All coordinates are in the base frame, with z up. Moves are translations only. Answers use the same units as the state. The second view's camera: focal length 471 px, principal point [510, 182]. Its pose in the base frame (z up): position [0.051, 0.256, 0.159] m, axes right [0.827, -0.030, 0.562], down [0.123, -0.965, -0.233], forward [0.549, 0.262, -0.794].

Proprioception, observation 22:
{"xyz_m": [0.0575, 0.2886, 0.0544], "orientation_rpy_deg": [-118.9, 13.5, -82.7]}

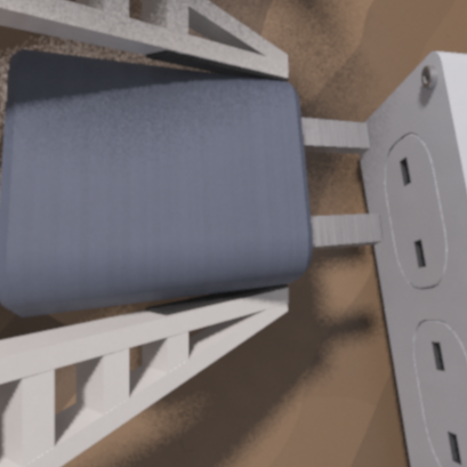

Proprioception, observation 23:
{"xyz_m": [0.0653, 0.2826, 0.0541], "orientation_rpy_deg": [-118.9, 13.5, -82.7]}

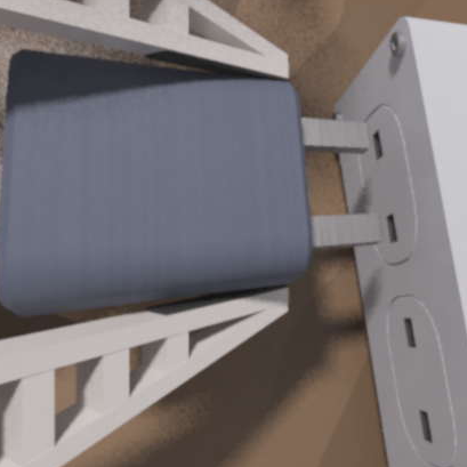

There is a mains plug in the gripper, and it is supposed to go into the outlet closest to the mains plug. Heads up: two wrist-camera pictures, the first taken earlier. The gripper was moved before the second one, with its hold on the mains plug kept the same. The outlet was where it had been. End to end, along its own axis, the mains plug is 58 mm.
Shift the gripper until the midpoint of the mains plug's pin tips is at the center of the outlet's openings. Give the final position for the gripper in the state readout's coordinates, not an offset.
[0.0714, 0.2847, 0.0448]
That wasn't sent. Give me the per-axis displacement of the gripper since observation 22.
[0.0078, -0.0060, -0.0003]
